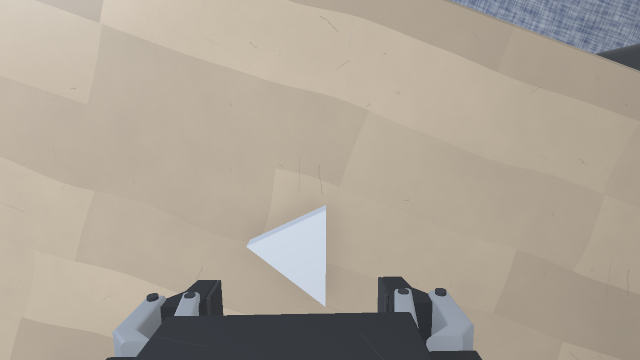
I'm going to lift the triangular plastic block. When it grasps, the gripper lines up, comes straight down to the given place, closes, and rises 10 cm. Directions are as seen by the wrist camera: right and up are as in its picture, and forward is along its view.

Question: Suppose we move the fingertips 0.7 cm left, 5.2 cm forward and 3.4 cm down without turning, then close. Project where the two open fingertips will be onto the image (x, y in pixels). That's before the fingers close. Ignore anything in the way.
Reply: (233, 332) and (352, 330)

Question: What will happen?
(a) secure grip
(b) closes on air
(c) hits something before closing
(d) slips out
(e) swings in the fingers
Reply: b

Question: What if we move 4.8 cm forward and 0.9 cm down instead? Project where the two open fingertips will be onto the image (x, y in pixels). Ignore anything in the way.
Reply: (243, 292) and (365, 290)

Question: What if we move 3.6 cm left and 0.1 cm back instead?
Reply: (144, 304) and (299, 301)

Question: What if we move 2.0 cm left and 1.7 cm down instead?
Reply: (180, 340) and (335, 337)

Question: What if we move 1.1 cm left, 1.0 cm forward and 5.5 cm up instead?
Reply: (205, 184) and (352, 182)
